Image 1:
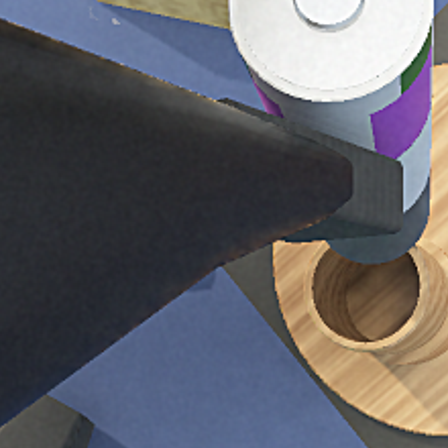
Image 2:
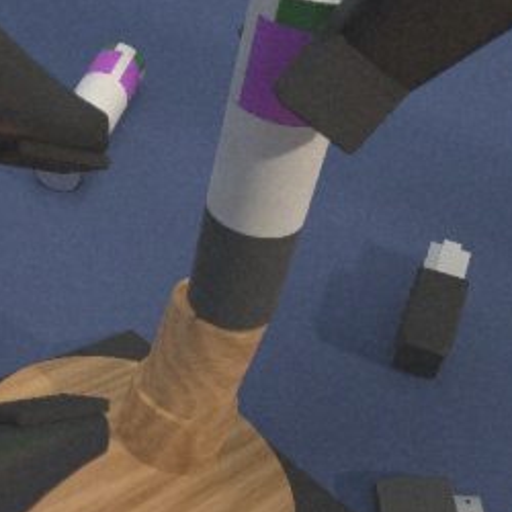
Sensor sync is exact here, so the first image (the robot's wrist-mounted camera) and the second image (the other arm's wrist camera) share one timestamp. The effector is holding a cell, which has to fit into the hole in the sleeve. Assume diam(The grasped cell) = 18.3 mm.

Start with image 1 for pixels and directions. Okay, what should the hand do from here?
Swing the cell's tail end 9° left and 6° down in the image, pivoting on its tip. Shift the cell 3.1 mm left and 11.7 mm down in the image. Then push it straight in.
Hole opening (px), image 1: (365, 286)
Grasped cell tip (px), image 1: (372, 208)
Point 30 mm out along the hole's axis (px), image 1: (314, 268)
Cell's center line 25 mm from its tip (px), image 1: (361, 154)
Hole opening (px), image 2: (220, 304)
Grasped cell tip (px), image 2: (230, 301)
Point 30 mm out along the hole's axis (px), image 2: (270, 184)
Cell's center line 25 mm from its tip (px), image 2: (258, 197)
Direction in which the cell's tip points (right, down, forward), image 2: [-0.12, 0.75, 0.65]
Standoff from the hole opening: 8.5 mm
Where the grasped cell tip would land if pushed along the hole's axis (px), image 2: (216, 334)
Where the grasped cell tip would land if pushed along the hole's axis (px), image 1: (383, 216)
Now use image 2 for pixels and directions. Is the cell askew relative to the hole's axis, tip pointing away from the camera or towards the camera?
Away
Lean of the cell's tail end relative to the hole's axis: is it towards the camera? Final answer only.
Yes
